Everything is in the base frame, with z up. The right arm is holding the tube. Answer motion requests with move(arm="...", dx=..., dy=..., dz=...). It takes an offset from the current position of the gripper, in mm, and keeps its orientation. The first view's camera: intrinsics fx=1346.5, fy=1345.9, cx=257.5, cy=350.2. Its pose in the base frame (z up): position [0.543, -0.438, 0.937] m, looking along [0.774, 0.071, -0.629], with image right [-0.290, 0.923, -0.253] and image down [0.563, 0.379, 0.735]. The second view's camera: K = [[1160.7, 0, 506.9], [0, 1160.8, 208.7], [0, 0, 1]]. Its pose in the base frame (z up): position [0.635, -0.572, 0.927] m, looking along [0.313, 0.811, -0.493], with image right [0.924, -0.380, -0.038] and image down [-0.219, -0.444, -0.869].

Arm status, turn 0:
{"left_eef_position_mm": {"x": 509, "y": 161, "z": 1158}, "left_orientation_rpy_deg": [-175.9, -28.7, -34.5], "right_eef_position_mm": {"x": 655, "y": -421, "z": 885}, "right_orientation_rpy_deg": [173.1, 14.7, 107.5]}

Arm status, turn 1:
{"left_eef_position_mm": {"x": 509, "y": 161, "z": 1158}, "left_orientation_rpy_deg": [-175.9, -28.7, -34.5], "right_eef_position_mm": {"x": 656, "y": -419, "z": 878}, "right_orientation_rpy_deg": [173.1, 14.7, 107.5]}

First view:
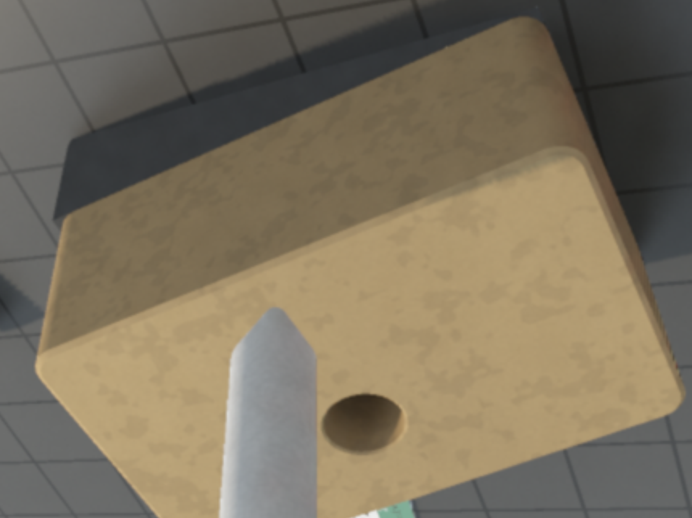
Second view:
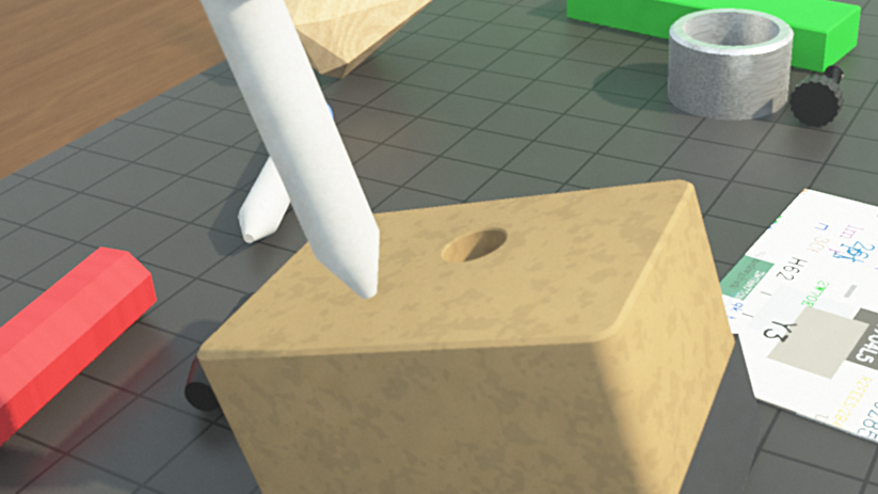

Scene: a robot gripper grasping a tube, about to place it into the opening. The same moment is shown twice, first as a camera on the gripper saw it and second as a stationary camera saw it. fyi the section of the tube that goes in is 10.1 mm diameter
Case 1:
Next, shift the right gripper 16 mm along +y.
move(arm="right", dx=0, dy=16, dz=0)

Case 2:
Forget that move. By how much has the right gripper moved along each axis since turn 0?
{"x": 1, "y": 2, "z": -7}
